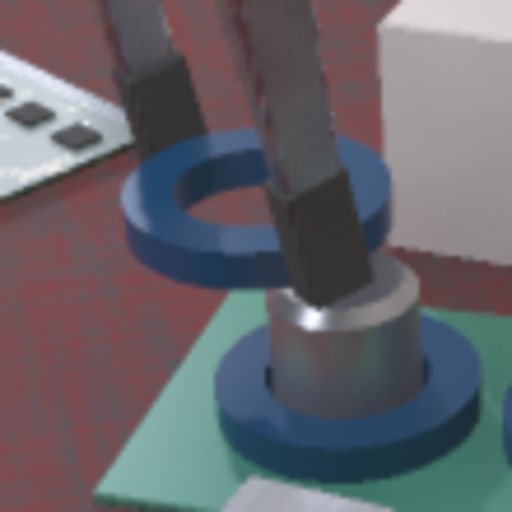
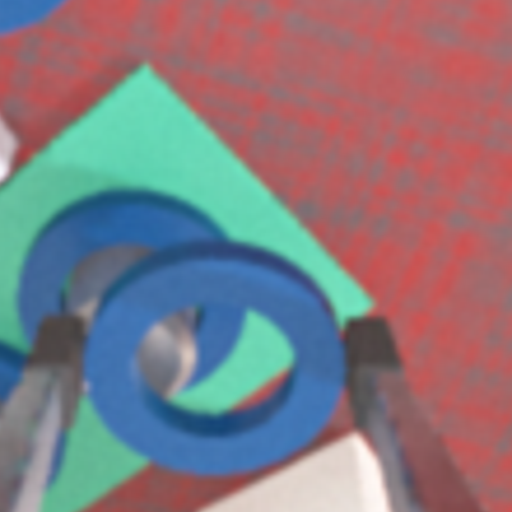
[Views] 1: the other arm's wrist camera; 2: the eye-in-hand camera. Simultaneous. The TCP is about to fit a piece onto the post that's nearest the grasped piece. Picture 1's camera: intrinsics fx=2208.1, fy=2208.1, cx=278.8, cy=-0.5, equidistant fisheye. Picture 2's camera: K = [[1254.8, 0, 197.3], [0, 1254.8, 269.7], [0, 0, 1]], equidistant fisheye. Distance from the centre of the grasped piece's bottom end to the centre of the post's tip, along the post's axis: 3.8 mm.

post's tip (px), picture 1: (341, 277)
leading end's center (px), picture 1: (259, 224)
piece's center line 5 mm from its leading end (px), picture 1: (257, 192)
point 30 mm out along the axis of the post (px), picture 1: (328, 75)
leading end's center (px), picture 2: (214, 349)
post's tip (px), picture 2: (125, 361)
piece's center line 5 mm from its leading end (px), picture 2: (214, 369)
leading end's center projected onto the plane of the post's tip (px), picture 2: (214, 335)
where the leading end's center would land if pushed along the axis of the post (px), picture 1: (261, 248)

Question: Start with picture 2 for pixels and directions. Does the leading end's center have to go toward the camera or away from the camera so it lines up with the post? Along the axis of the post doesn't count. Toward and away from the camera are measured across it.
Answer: away
